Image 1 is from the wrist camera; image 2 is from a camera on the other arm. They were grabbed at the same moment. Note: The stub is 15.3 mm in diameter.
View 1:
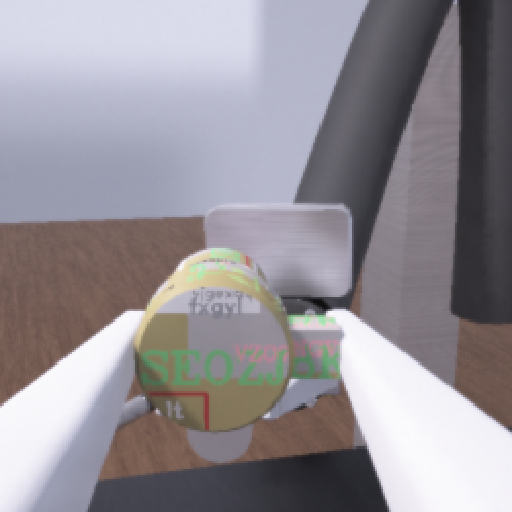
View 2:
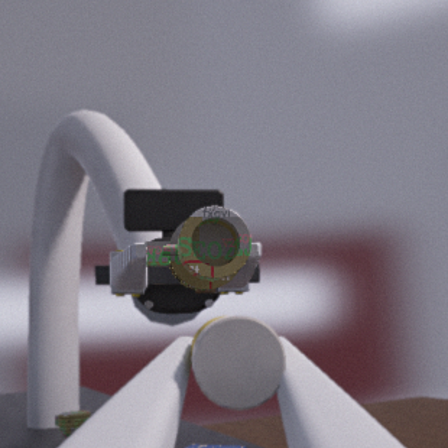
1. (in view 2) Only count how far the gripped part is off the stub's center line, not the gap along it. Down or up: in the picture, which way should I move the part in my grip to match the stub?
down
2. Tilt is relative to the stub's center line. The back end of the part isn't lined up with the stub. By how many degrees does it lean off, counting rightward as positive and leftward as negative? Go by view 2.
-3°
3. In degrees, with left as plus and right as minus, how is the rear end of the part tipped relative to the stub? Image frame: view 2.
+3°
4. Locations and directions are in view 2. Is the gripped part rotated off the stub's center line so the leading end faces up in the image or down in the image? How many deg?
0 degrees
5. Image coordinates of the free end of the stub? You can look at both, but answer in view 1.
(219, 431)
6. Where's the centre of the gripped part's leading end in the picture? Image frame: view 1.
(219, 298)
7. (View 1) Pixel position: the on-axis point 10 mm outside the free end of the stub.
(216, 450)
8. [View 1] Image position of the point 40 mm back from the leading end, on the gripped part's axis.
(213, 355)
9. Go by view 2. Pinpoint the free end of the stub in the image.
(220, 347)
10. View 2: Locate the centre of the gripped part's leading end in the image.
(215, 242)
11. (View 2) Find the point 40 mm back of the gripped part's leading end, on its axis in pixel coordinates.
(203, 255)
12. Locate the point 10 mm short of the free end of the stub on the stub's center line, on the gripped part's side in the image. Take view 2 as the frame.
(217, 345)
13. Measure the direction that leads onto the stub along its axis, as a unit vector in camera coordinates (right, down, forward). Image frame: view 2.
[0.11, -0.07, -0.99]
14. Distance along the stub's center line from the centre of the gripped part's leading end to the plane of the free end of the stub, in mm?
3.7 mm
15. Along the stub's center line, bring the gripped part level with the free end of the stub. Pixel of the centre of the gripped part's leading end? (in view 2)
(216, 240)
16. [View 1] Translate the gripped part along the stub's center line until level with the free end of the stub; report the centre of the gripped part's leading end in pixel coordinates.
(220, 294)
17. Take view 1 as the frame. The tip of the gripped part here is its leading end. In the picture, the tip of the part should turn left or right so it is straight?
right
